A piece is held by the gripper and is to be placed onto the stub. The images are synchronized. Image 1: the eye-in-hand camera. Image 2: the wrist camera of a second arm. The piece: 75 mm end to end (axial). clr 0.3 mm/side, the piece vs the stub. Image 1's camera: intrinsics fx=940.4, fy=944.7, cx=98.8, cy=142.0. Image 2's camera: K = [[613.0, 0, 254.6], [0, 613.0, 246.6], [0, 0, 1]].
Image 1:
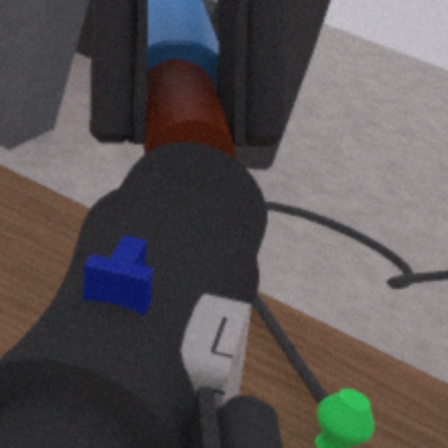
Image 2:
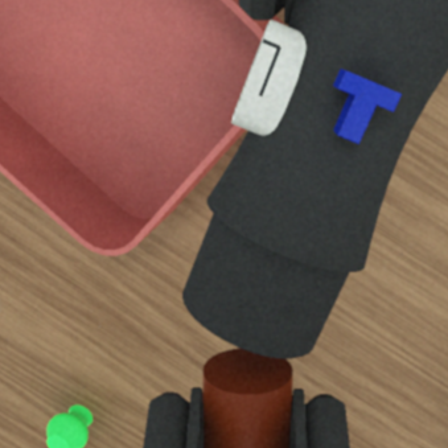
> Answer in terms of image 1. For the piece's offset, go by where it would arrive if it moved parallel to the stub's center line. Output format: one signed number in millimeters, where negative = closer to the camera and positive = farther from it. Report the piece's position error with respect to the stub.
4.1
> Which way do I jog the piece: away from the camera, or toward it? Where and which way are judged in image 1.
toward
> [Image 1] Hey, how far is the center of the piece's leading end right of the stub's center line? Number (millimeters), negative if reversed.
-1.2
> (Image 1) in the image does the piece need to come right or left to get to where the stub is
right
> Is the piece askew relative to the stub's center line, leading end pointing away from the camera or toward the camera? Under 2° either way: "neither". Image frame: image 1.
away
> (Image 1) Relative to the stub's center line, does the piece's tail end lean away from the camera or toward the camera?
toward
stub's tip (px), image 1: (190, 160)
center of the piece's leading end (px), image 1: (193, 208)
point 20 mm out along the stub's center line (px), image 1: (209, 236)
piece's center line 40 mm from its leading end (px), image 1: (102, 394)
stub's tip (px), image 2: (247, 369)
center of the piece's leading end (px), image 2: (248, 318)
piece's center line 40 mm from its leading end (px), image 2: (362, 56)
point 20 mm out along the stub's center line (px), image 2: (249, 239)
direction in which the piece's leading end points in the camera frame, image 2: [-0.37, 0.88, 0.30]
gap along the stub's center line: 6.2 mm
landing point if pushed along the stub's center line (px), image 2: (248, 355)
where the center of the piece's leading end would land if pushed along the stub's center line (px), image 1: (188, 186)
